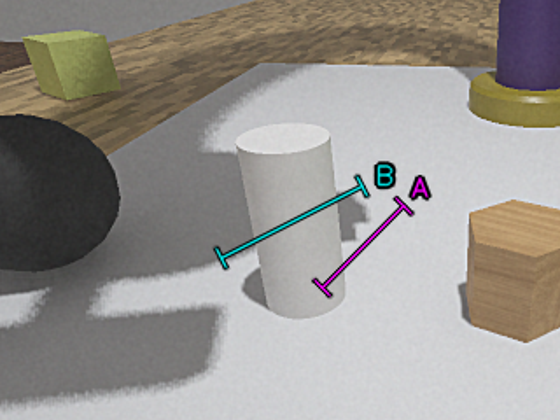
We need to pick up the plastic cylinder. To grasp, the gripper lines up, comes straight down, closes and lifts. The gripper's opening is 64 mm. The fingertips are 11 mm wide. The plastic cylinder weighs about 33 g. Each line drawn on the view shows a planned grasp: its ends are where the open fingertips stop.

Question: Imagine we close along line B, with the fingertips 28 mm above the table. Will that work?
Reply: Yes.
